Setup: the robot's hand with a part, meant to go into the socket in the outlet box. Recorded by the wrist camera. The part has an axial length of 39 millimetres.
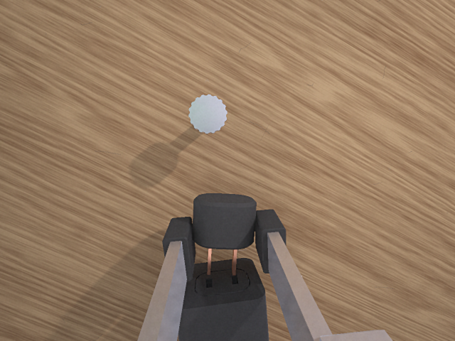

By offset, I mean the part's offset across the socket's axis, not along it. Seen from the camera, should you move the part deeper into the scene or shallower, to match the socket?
Shallower
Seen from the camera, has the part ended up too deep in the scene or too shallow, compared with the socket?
Too deep
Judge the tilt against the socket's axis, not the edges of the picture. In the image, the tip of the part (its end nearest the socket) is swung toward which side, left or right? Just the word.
left
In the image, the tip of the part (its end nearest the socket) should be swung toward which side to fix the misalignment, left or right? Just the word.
right
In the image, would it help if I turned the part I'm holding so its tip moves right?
Yes
